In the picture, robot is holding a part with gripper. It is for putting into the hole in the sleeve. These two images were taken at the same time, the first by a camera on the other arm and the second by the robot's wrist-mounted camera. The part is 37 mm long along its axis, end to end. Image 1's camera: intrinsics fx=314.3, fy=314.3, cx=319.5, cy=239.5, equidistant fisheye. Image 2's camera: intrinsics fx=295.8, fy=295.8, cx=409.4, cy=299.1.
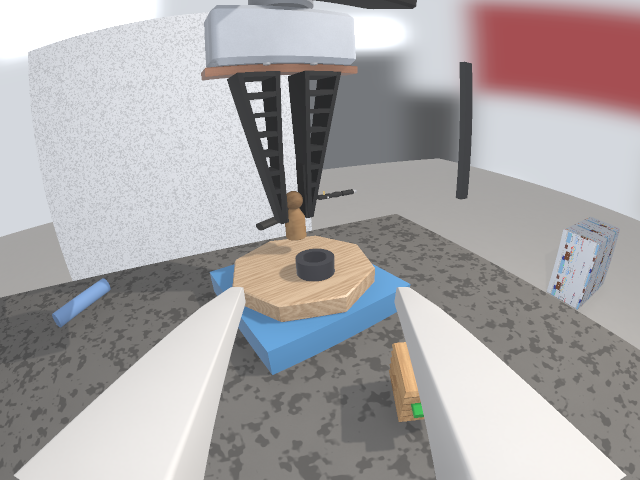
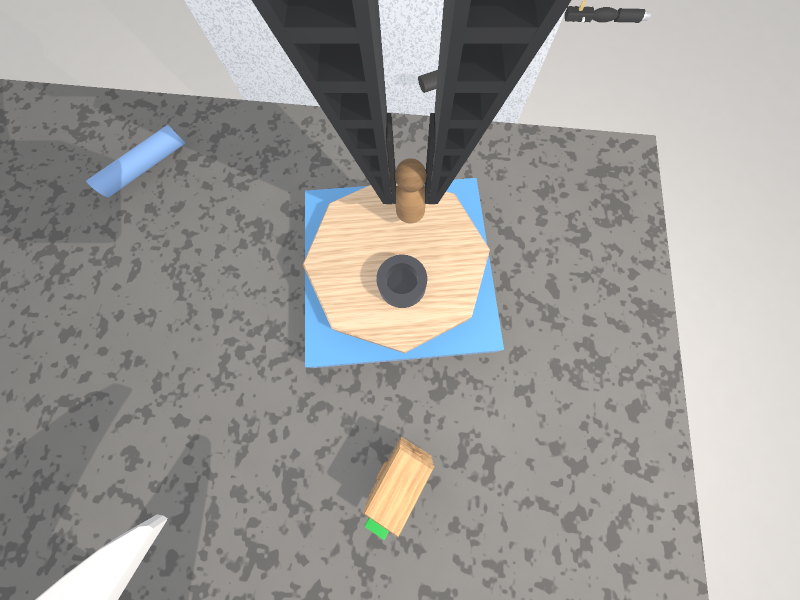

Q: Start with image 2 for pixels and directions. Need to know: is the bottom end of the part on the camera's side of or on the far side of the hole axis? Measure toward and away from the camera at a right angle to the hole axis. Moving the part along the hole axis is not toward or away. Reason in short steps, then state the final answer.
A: Image 2: bottom at (410, 210), hole at (401, 278)
Image 1: bottom at (296, 236), hole at (314, 256)
Let g be the gap along the axis, d the offset away from image 2's camera, and s the offset to the right in image 2
s ≈ 5.5 mm
In image 2 it looks 36.3 mm out along the axis: 0.31 g + 0.95 d - 0.06 s = 36.3
In image 1 it looks 16.4 mm out along the axis: 0.9 g + 0.39 d + 0.21 s = 16.4
Solving: g = 0.3 mm, d = 38.5 mm
Answer: Far side

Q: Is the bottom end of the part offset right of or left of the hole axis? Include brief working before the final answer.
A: Bottom at (410, 210), hole at (401, 278)
Gap along the axis ≈ 0.2 mm
Pushed straight in, it lands at (410, 210)
Its miss has a component of 10.4 px right
Scale that way ≈ 1.88 px/mm
Offset = 10.4 / 1.88 = 5.5 mm
Answer: Right
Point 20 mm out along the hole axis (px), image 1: (313, 229)
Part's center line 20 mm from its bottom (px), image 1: (294, 212)
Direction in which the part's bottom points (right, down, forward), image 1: [0.05, 0.92, 0.40]
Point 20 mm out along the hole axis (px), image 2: (400, 264)
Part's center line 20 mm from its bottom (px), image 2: (410, 188)
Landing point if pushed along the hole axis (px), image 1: (296, 236)

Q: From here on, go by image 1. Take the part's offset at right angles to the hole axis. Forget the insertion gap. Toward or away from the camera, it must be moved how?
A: Toward the camera

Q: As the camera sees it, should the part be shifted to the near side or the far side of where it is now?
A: the near side
